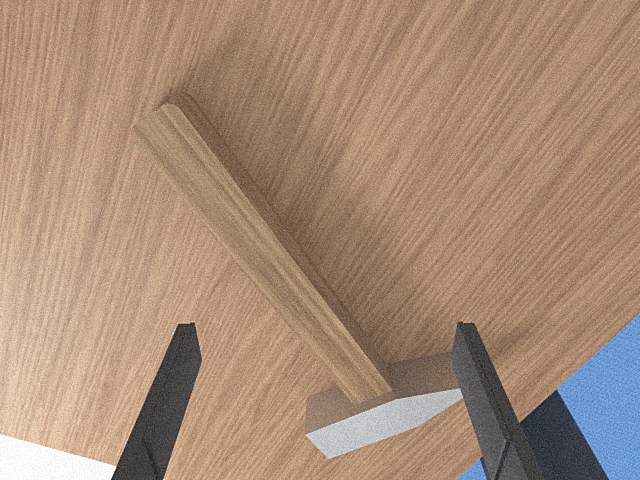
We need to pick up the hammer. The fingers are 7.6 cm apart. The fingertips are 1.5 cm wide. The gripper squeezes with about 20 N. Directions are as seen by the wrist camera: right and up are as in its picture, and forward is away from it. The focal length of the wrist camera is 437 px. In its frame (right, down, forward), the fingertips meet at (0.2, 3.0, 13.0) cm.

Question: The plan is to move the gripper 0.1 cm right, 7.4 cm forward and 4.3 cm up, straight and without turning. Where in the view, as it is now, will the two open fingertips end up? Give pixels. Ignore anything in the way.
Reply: (244, 213) and (406, 212)

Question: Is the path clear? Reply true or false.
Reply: false

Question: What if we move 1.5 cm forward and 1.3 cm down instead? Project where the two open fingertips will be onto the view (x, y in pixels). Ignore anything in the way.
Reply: (211, 370) and (440, 370)

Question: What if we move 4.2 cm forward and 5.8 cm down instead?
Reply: (228, 463) and (421, 463)

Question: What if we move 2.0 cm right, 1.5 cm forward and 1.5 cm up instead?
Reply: (272, 284) and (501, 283)
